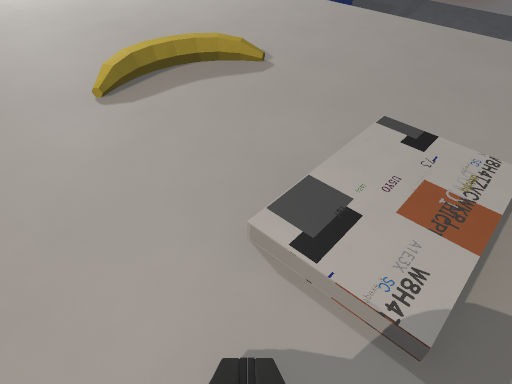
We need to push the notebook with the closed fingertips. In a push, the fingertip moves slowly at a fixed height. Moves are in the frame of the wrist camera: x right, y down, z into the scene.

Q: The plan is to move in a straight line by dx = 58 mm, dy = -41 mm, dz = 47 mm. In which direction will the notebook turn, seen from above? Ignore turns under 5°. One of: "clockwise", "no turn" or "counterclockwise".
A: no turn

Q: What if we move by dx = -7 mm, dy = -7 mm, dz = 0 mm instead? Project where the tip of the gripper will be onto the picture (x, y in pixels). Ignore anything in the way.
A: [226, 345]

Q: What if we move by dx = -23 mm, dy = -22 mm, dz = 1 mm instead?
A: [183, 303]
